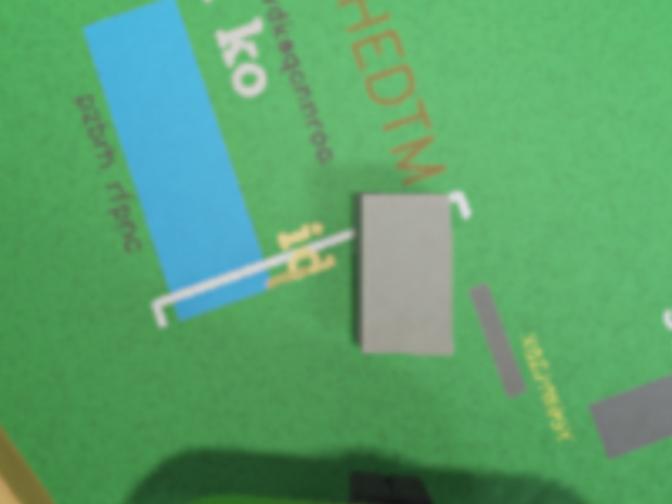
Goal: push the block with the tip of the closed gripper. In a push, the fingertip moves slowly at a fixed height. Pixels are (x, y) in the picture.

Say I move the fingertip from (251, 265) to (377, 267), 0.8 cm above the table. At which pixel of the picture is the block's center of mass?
(401, 268)

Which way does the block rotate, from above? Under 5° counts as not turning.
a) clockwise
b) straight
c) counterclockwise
b
